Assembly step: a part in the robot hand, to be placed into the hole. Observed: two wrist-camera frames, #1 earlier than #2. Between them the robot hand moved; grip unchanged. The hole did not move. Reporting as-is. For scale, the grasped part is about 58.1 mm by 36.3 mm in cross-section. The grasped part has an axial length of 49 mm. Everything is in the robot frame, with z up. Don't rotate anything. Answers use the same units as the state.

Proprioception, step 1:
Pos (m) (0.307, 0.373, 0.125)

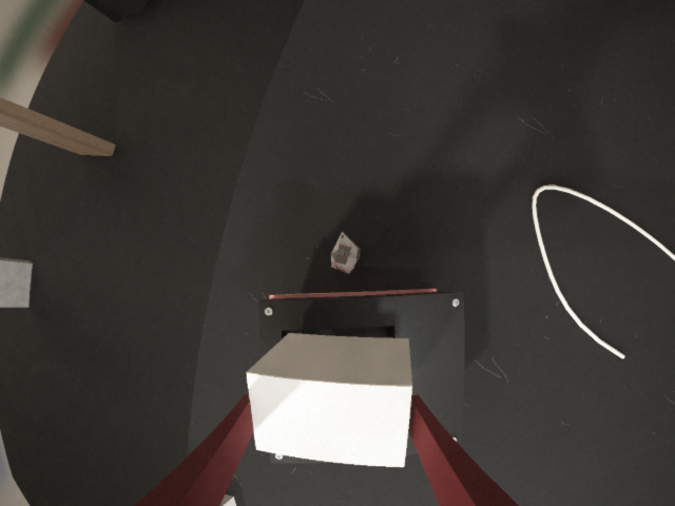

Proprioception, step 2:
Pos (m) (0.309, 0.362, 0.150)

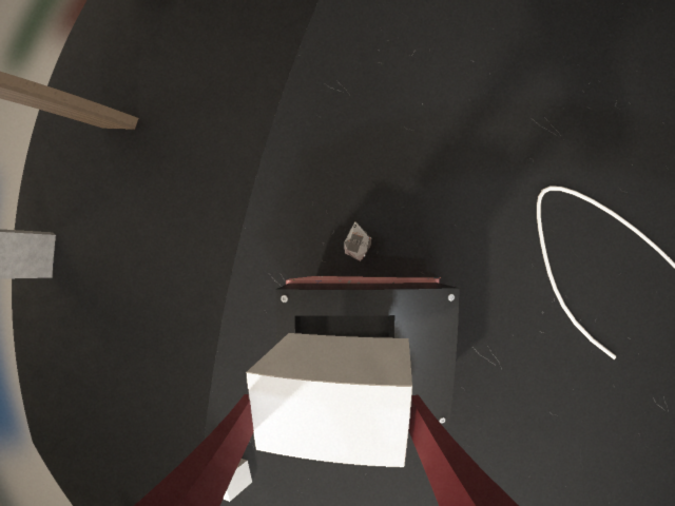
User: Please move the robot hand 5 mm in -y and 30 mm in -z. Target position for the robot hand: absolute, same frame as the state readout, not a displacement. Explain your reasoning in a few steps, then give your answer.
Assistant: Now at (0.309, 0.362, 0.150)
Move by (0.000, -0.005, -0.030)
x: 0.309 + 0.000 = 0.309
y: 0.362 - 0.005 = 0.357
z: 0.150 - 0.030 = 0.120
Answer: (0.309, 0.357, 0.120)
